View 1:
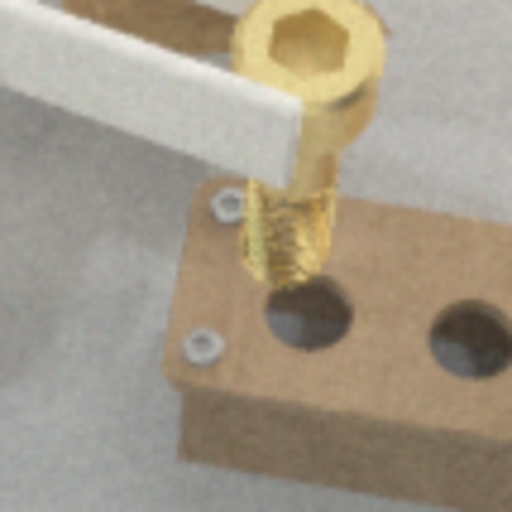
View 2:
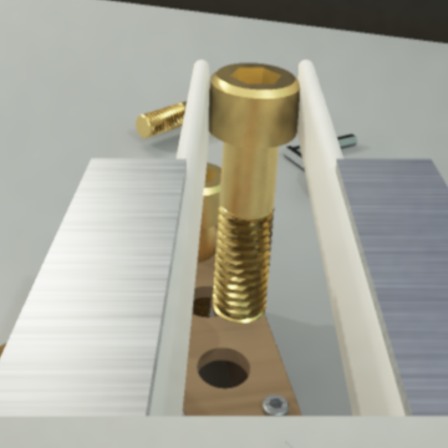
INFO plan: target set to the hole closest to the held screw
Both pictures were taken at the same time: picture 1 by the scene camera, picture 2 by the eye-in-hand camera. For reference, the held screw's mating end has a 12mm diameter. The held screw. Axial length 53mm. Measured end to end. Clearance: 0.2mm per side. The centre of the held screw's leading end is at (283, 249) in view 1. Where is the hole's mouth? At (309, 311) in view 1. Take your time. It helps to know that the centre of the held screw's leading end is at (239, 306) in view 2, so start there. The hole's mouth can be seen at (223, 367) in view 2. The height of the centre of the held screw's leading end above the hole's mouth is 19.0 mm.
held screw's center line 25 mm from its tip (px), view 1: (294, 157)
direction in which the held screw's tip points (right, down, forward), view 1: [0.02, 0.44, 0.90]
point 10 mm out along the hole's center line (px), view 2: (226, 328)
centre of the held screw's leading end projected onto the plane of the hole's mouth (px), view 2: (233, 381)
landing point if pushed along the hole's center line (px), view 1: (275, 315)
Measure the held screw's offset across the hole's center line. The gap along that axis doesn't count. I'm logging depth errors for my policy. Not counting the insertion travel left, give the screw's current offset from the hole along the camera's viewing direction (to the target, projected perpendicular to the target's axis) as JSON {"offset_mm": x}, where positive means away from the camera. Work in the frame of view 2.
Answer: {"offset_mm": -4.0}
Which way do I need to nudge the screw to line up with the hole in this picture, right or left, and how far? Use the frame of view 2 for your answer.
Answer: Left, 2.5 mm
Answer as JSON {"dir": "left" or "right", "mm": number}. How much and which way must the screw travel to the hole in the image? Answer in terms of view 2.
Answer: {"dir": "left", "mm": 2.5}
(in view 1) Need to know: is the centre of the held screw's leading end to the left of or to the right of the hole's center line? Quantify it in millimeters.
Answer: 4.6 mm left
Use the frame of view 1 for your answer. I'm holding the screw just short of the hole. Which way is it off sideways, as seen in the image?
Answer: Left.
